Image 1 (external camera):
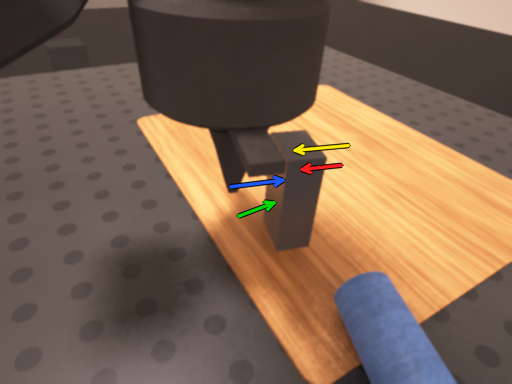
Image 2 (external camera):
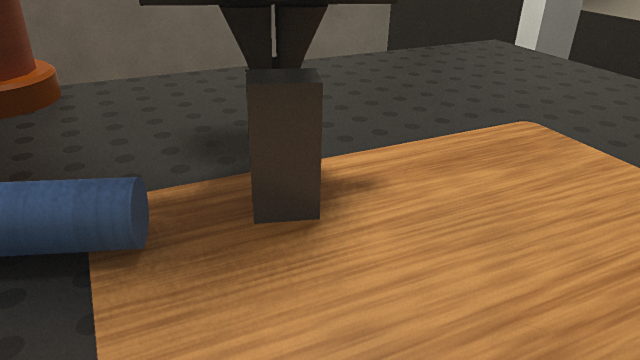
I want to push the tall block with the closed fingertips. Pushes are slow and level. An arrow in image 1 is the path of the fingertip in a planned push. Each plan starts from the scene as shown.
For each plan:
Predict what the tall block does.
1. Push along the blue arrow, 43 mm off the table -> It starts to tip over.
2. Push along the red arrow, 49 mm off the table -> It starts to tip over.
